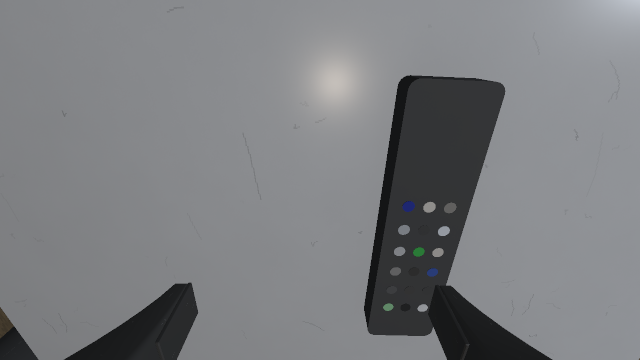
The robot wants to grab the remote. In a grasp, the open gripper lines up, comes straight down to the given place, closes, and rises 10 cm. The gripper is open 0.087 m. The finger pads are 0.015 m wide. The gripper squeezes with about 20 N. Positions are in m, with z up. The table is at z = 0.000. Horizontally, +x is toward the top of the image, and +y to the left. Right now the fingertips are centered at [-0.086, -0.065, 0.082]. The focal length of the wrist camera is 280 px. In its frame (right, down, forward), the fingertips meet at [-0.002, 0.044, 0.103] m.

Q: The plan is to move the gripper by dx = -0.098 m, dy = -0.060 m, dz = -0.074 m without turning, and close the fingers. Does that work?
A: Yes.

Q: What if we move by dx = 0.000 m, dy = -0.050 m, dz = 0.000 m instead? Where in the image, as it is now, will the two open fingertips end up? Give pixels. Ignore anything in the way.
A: [332, 296] and [566, 298]

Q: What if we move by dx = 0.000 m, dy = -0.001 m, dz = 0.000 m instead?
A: [197, 297] and [433, 299]
